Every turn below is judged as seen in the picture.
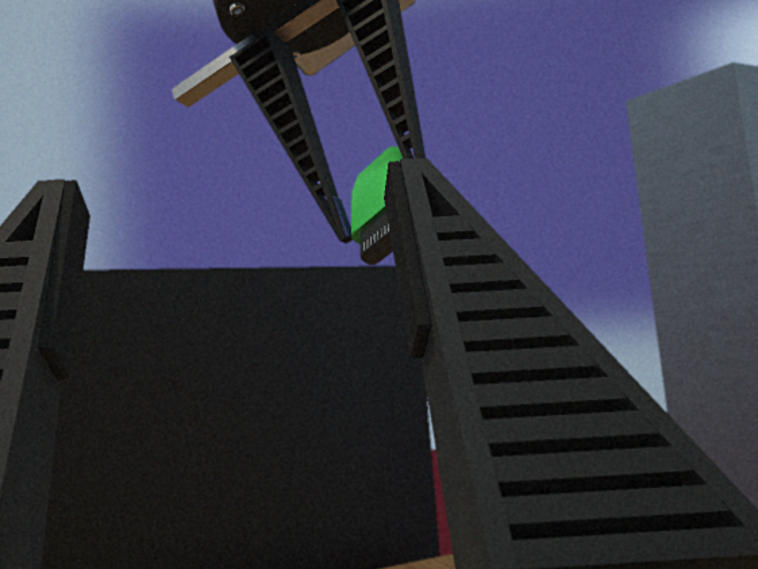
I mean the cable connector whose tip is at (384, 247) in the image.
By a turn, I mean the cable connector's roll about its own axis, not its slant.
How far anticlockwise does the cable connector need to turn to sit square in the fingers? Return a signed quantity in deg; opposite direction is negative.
-17
